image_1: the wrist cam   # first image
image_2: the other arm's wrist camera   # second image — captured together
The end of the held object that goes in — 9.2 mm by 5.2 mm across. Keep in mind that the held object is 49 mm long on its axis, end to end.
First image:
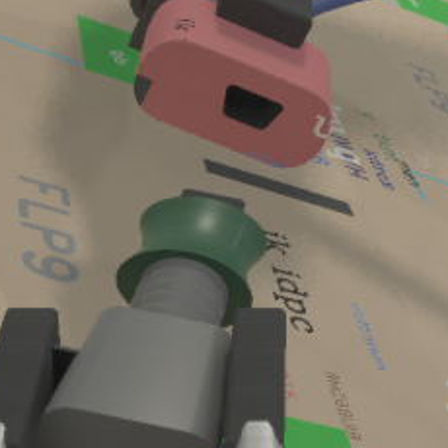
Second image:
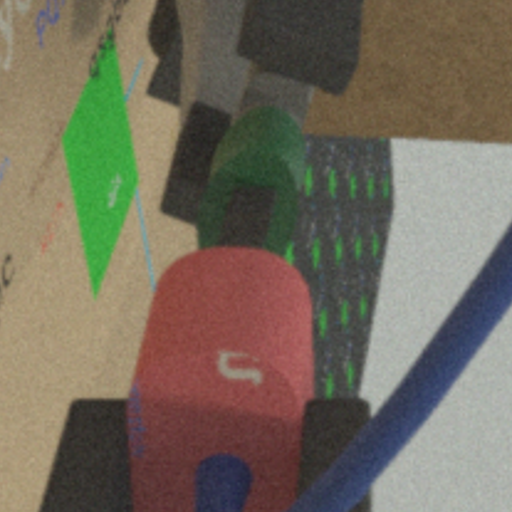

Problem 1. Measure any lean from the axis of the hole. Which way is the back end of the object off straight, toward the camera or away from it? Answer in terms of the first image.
Toward the camera, by 3°.
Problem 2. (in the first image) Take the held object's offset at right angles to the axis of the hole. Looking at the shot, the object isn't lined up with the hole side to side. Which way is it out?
Left
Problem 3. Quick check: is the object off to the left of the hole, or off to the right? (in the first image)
It's off to the left.
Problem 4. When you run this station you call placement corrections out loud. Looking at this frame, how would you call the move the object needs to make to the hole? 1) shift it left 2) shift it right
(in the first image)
2
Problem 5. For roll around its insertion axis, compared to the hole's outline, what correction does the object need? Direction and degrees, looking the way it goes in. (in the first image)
Clockwise 17°
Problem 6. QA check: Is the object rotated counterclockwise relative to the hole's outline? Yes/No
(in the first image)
Yes
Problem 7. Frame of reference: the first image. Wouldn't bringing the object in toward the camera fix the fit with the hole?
Yes
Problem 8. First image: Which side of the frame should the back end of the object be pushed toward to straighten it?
Right
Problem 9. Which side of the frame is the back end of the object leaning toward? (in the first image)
Left
